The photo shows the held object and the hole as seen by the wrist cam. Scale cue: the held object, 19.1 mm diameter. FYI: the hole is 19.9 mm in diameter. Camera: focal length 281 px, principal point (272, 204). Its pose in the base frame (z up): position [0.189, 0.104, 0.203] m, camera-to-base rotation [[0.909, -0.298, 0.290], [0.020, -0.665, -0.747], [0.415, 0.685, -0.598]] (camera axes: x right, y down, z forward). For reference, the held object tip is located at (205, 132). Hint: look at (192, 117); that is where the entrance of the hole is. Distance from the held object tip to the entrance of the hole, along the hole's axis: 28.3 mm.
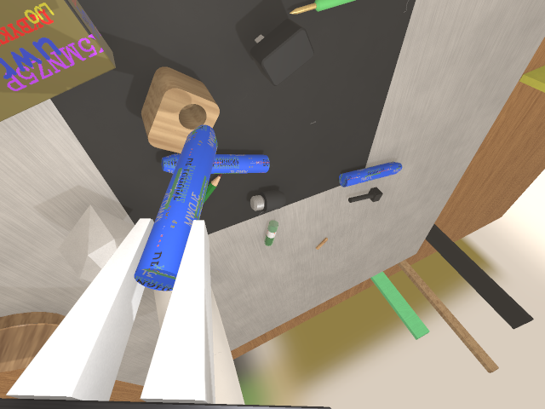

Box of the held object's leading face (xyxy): [196, 124, 214, 140]
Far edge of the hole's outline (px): (198, 128)
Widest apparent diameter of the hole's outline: 28 px
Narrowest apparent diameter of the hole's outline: 25 px
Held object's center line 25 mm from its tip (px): (198, 156)
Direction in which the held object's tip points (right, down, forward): [0.02, -0.74, 0.67]
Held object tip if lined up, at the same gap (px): (203, 138)
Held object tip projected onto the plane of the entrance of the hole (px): (194, 111)

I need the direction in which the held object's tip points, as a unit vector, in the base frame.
[0.43, -0.01, -0.90]

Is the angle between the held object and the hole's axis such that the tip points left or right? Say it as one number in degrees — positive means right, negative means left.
25

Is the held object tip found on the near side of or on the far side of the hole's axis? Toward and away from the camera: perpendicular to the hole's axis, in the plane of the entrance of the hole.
Near side

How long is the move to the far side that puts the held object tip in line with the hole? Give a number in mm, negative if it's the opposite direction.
3.4

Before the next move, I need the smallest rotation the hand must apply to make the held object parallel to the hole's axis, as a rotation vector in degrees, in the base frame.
[1, 26, 0]

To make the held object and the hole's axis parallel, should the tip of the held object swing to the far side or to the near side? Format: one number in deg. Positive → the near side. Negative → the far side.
7

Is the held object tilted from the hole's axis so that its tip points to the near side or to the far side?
Far side

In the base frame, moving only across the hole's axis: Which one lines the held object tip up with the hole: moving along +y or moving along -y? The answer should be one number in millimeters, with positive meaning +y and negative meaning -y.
-4.0
